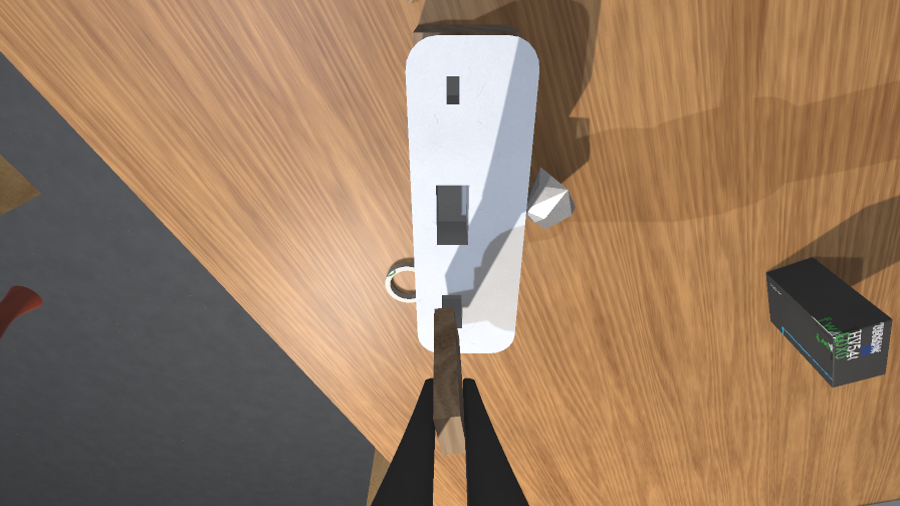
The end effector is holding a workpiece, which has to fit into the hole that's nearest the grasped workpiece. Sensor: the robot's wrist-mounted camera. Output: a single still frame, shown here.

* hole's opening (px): [452, 312]
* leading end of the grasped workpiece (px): [447, 323]
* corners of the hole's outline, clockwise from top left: [441, 295], [462, 295], [462, 328], [442, 328]
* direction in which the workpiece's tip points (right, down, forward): [-0.03, -0.48, 0.88]
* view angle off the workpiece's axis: 39°
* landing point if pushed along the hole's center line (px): [447, 311]

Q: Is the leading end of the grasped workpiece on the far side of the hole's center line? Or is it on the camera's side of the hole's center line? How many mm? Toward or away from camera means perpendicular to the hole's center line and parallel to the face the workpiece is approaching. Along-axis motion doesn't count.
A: camera's side, 0.4 mm

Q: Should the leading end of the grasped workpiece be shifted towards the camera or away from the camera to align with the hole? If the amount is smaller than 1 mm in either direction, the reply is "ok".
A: ok

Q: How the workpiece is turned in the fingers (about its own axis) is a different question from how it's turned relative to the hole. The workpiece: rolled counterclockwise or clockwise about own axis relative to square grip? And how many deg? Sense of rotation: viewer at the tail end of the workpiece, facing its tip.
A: counterclockwise, 8°

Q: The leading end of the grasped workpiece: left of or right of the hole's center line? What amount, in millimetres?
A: left, 2.4 mm

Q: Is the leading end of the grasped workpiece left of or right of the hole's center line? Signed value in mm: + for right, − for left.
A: -2.4

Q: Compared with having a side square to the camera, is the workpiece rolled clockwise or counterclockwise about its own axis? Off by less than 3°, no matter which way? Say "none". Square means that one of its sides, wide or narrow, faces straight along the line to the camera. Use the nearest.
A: counterclockwise

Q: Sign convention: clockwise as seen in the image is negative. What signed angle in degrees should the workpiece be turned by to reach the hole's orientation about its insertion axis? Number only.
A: -8

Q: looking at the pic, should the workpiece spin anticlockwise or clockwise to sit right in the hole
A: clockwise

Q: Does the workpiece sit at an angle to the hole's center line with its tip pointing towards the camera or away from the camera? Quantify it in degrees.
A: towards, 1°

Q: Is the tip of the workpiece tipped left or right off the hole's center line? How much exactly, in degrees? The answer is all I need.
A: left, 2°

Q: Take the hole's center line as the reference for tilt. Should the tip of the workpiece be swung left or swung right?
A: It should be swung right.
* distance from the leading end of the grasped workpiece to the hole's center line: 2.4 mm
